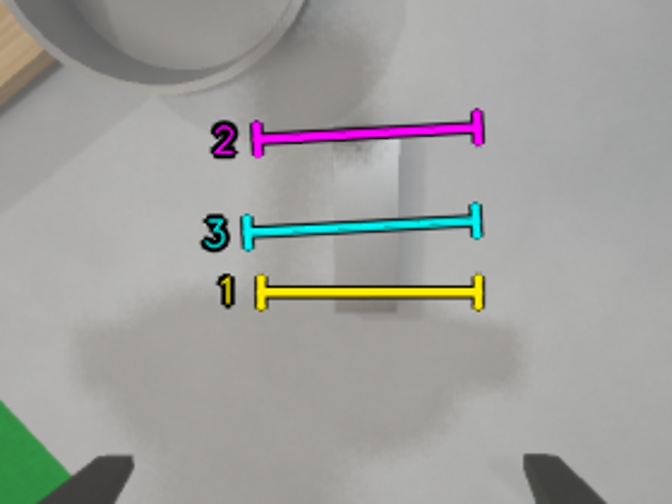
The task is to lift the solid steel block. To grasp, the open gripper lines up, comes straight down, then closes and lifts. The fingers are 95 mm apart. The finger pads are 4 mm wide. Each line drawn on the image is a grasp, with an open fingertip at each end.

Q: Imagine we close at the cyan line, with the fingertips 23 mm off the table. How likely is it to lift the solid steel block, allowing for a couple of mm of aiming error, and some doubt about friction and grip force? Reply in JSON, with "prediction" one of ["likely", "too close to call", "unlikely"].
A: {"prediction": "unlikely"}
